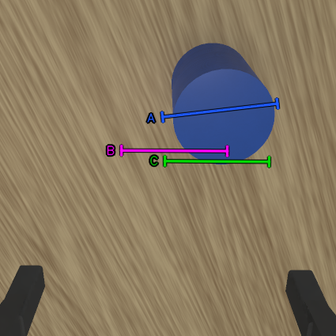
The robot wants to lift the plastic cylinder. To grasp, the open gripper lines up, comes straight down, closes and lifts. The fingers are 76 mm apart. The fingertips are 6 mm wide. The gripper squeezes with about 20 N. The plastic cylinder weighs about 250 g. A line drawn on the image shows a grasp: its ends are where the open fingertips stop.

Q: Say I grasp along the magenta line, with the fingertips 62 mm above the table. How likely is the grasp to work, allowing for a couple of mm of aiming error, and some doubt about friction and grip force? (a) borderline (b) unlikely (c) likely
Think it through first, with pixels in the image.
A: Open fingertips: (121, 150) and (227, 151)
Way in: a finger hits the plastic cylinder at (234, 161).
Answer: b
